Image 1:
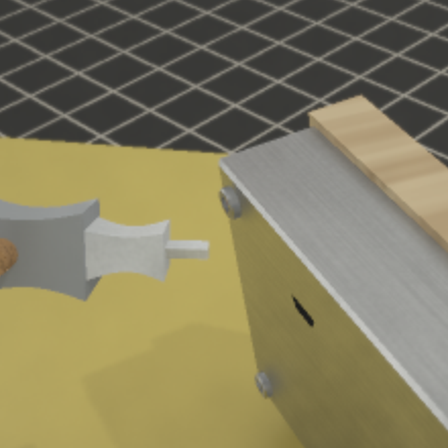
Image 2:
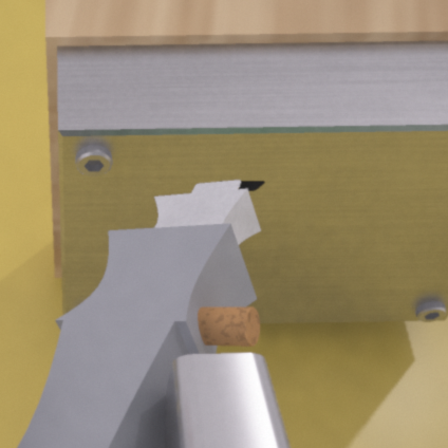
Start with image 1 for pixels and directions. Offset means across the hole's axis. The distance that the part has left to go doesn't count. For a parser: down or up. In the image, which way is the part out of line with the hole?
up
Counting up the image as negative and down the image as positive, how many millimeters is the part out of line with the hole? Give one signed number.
-15 mm
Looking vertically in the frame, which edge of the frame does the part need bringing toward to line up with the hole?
The bottom edge
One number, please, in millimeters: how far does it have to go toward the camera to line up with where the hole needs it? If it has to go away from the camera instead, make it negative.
-4 mm
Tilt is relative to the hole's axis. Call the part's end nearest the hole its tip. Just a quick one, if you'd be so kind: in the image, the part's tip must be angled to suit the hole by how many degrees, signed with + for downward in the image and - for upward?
-23.1°
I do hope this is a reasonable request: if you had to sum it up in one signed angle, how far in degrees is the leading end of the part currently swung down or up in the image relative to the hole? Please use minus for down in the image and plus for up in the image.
-23.1°
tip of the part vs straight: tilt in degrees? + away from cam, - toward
-12.9°
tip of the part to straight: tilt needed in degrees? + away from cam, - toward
+12.9°
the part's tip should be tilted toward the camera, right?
no
